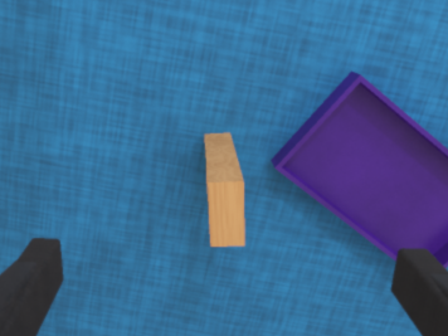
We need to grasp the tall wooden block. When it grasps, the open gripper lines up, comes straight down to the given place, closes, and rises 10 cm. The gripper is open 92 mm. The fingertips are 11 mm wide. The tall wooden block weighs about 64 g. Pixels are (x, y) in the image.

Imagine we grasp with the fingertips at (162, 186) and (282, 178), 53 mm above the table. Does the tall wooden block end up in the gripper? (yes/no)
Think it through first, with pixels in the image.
Way in: clear.
The fingers overlap it by 51 mm from their tips.
Width at the pads: 22 mm
Once gripped, the pads press on it head-on.
Weight: about 64 g
Center of mass: (221, 182), 0 mm horizontally from the middle of where it's gripped
The pads can hold that.
Answer: yes
